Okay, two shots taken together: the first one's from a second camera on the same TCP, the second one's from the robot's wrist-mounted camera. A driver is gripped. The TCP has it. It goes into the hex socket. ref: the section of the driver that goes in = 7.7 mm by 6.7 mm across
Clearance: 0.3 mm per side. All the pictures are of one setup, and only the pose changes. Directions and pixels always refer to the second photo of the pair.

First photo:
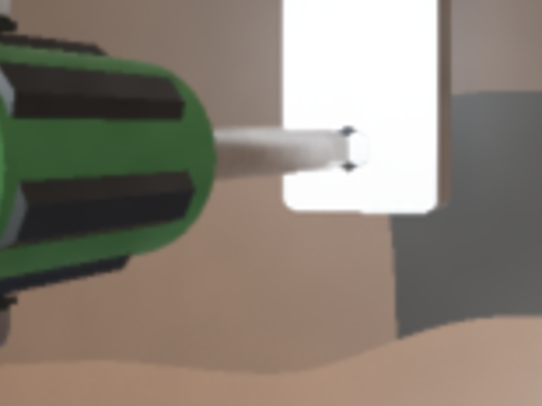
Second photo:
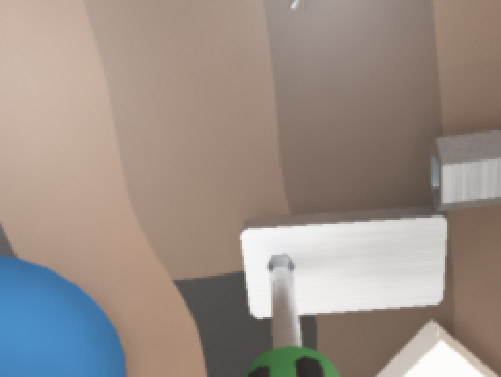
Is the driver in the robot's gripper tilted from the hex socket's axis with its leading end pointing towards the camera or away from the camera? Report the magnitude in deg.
0 degrees

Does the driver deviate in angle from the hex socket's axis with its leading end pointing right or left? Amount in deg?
0 degrees

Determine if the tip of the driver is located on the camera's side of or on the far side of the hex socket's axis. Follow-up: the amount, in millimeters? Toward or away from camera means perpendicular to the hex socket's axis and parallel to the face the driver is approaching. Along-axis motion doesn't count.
0.0 mm

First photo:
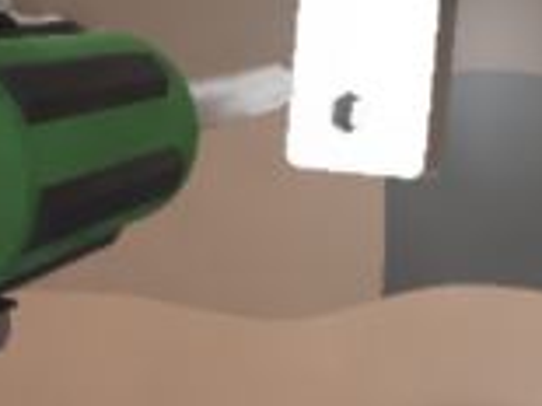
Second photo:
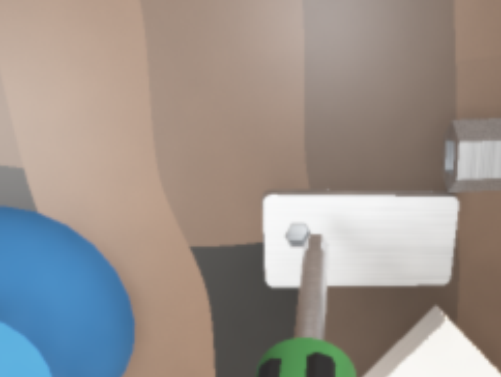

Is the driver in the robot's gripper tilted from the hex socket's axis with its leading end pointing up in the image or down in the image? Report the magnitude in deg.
up, 13 degrees

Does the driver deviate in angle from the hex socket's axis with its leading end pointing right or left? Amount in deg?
right, 9 degrees

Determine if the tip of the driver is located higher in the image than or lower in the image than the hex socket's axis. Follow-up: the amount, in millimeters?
higher, 2.7 mm
